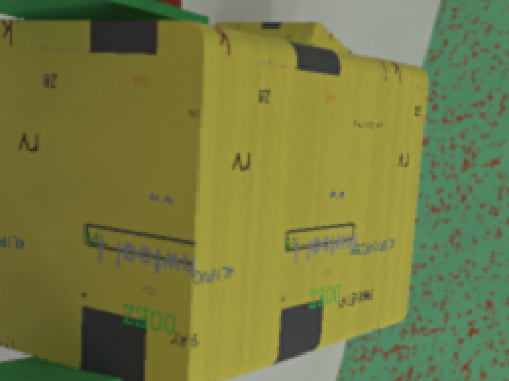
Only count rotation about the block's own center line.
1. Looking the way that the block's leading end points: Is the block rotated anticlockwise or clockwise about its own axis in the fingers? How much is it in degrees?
clockwise, 5°
